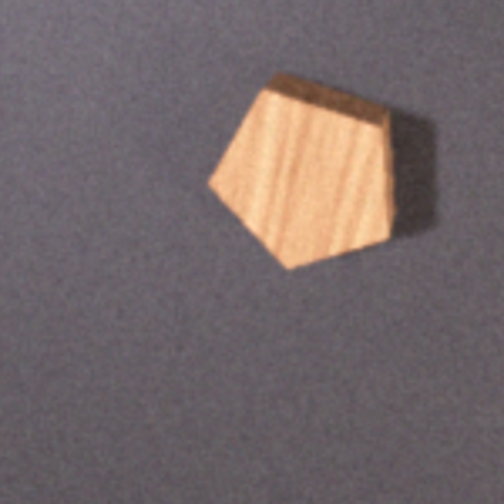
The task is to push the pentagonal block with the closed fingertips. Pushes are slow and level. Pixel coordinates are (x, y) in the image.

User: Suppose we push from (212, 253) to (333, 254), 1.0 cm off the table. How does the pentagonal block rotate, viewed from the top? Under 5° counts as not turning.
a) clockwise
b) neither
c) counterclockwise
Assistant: c
